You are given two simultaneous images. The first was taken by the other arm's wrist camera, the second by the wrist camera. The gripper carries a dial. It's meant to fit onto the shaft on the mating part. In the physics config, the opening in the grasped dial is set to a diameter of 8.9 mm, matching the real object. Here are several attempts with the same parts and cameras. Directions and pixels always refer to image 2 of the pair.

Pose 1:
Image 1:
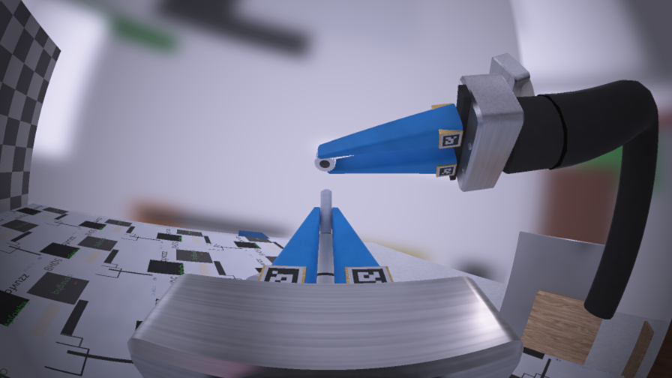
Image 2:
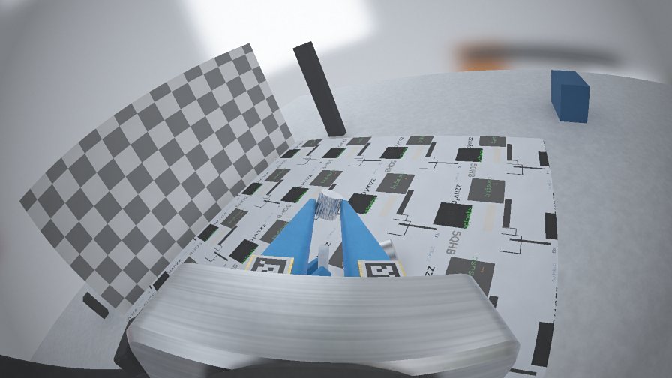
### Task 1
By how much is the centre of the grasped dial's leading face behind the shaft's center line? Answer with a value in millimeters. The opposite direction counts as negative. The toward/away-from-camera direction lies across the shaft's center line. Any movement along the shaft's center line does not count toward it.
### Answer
2

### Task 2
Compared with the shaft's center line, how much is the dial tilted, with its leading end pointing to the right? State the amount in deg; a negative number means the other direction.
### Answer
-16

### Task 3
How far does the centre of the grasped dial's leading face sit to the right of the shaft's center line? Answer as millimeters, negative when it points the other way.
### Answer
0

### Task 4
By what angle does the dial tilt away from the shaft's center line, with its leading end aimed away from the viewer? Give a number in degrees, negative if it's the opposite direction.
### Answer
1
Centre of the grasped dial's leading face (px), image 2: (324, 215)
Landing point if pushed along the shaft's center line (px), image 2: (323, 244)

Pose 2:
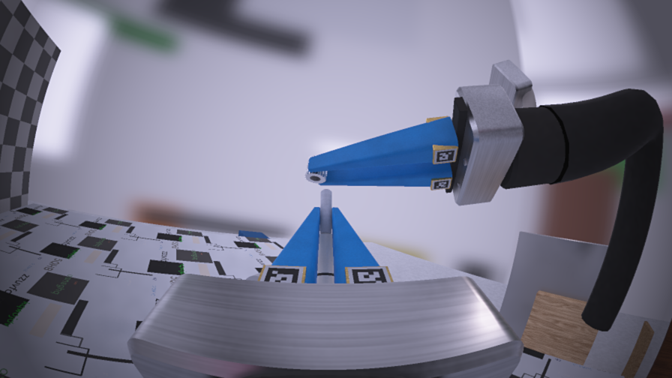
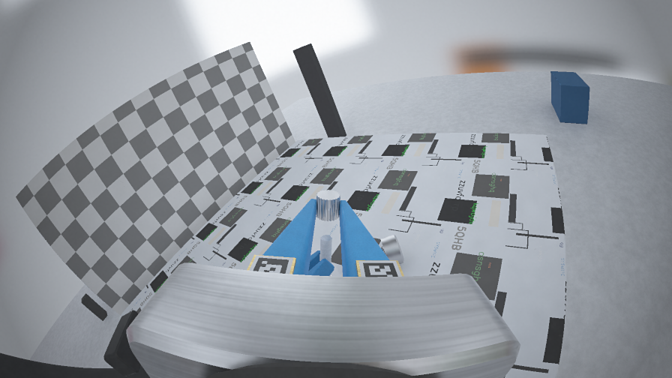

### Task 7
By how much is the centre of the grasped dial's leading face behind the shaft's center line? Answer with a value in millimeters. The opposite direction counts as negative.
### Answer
10

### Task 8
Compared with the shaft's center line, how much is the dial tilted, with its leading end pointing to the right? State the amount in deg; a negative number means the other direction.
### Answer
1

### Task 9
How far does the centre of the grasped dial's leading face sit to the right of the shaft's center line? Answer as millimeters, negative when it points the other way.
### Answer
0

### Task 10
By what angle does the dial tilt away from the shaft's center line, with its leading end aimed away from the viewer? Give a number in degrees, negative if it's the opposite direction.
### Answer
9
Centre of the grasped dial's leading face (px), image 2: (327, 215)
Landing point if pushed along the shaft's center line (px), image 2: (327, 231)

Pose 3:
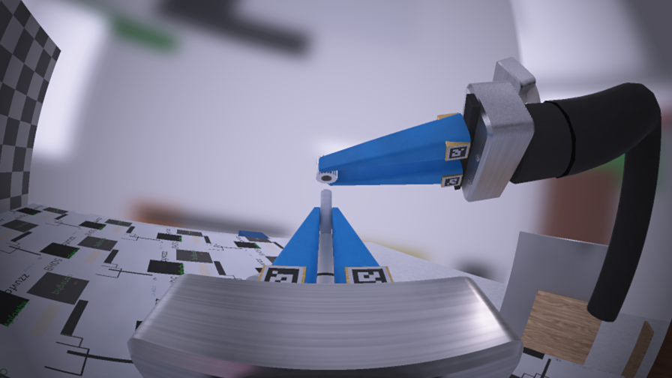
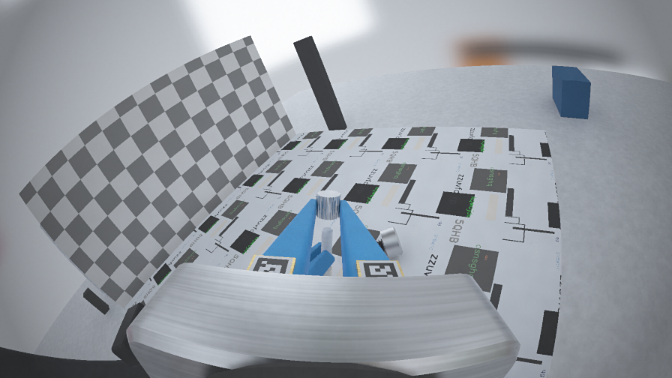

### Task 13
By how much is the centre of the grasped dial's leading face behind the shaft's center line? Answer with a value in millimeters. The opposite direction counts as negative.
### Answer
0

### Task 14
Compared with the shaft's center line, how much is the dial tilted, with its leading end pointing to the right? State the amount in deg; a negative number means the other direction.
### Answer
0

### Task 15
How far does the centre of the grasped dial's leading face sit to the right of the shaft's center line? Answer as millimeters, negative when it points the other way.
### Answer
0

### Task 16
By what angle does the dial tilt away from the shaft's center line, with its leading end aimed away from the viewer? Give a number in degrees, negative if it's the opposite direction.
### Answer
0
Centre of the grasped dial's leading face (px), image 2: (327, 215)
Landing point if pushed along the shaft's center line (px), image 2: (327, 229)

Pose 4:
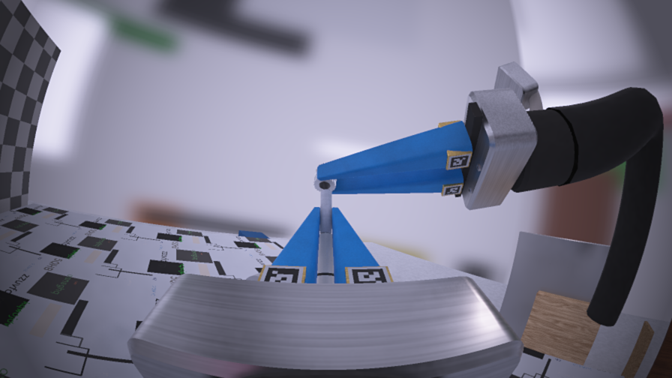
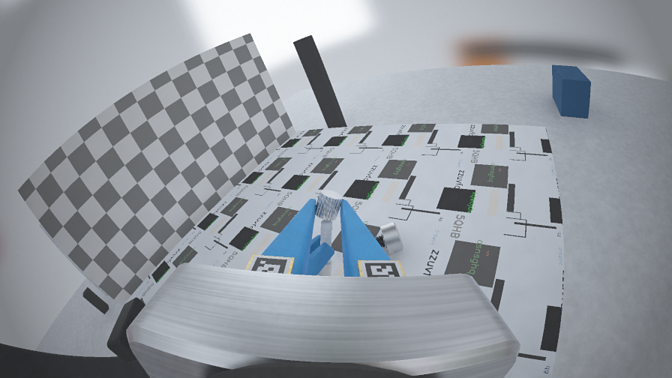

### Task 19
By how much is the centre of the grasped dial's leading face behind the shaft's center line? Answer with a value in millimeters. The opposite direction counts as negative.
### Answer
1

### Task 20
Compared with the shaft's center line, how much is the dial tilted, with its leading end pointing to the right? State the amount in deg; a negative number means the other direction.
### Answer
-15

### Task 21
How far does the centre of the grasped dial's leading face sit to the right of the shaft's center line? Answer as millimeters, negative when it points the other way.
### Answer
-1

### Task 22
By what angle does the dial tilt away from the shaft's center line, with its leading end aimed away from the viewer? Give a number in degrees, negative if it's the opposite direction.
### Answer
1
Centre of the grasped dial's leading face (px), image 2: (325, 215)
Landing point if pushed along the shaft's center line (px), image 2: (324, 220)
